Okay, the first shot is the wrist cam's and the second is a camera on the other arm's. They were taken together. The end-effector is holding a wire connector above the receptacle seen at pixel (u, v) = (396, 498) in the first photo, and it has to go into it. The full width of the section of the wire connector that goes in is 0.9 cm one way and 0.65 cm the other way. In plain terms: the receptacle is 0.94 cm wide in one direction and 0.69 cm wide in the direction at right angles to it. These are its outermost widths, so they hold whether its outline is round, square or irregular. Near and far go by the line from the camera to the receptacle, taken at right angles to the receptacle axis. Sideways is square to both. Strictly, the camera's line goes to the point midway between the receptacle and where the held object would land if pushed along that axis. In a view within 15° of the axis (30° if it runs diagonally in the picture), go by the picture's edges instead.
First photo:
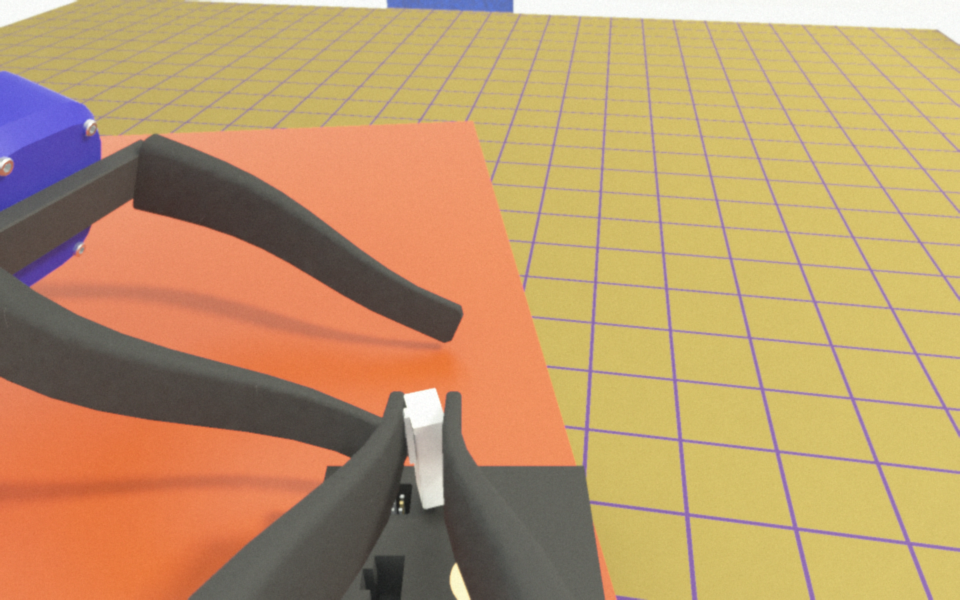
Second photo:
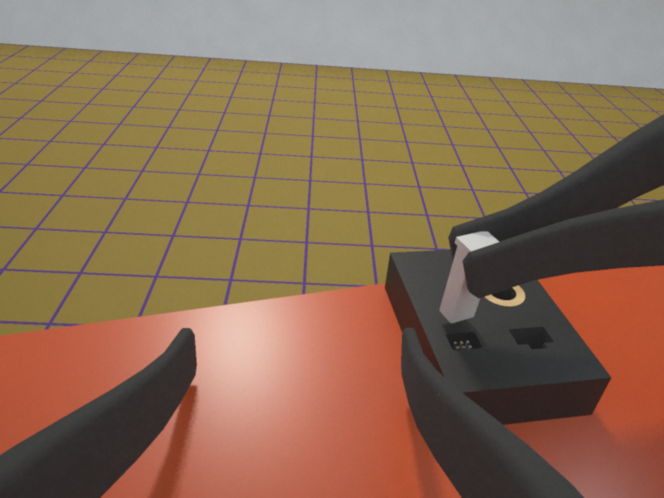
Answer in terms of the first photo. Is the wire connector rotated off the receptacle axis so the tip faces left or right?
Right
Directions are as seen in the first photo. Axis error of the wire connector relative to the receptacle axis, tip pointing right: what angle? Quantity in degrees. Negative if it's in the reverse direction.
+2
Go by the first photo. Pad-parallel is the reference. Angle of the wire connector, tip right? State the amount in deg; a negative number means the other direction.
+2
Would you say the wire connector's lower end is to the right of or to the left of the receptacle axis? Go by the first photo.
Right
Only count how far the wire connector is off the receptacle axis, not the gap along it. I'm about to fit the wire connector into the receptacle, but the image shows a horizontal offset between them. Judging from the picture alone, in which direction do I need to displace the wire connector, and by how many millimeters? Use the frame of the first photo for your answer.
Left, 9 mm.
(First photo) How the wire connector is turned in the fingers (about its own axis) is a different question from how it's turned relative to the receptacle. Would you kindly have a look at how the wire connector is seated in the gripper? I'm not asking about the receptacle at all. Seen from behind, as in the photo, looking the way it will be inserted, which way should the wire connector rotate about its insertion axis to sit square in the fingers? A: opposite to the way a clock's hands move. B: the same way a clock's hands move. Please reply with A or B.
B
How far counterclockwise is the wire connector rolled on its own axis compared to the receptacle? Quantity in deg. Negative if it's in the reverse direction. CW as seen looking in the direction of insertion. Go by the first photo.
+15
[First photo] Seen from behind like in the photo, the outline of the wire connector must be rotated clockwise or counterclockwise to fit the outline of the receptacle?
clockwise
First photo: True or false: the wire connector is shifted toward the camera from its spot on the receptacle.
True
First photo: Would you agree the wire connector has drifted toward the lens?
Yes
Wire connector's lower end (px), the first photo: (433, 491)
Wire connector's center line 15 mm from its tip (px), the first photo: (428, 448)
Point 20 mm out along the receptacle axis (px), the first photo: (390, 439)
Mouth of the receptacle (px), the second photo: (463, 340)
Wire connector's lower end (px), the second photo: (456, 313)
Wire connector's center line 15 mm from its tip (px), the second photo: (468, 275)
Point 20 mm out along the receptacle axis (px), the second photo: (478, 288)
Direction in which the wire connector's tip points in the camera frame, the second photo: [-0.10, 0.79, 0.60]
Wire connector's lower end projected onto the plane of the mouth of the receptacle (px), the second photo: (454, 320)
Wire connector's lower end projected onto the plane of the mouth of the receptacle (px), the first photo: (433, 499)
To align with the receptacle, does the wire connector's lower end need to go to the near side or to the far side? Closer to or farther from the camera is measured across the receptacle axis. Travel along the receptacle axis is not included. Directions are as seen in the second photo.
Near side
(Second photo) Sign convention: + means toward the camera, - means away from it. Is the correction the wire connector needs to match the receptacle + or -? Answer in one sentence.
The correction is +.
